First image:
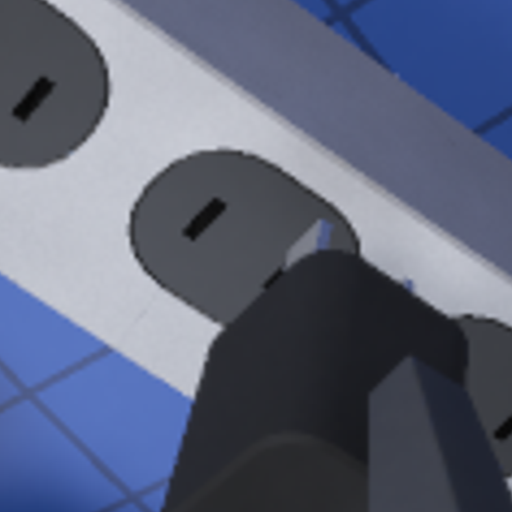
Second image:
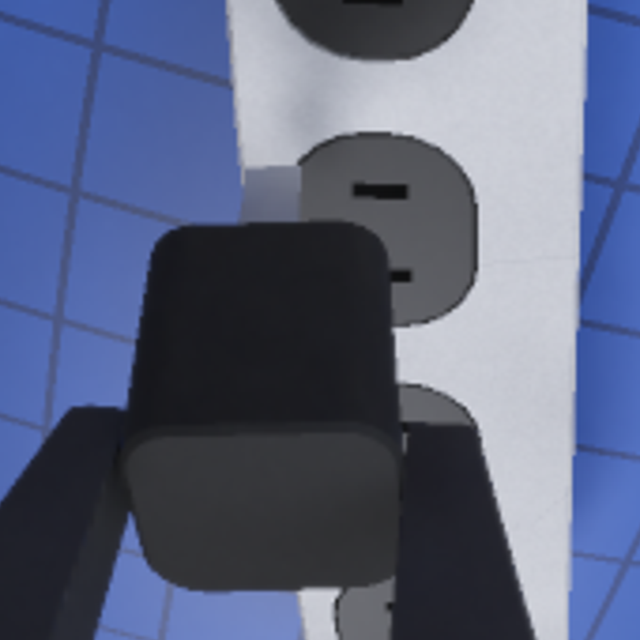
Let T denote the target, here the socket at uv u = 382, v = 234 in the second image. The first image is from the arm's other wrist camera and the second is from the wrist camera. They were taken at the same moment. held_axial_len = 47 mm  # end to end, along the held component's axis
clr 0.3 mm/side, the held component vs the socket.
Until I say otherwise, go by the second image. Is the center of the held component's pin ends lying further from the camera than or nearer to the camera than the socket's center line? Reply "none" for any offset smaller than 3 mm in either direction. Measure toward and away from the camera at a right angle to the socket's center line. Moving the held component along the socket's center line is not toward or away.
nearer

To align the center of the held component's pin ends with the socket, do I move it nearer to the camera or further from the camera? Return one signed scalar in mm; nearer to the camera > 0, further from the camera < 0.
-5.7

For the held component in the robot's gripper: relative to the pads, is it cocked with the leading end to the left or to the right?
left

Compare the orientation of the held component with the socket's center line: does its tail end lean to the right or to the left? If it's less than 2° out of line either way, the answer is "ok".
right

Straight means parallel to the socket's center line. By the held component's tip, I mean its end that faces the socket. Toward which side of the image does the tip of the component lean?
Left

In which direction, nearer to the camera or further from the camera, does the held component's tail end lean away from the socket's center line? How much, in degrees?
1° further
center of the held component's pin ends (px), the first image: (352, 265)
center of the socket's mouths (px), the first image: (244, 246)
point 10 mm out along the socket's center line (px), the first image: (239, 290)
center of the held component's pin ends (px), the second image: (278, 215)
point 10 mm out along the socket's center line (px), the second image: (375, 282)
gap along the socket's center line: 9.0 mm
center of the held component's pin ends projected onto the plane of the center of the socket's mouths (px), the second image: (289, 174)
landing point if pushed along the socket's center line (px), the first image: (352, 226)
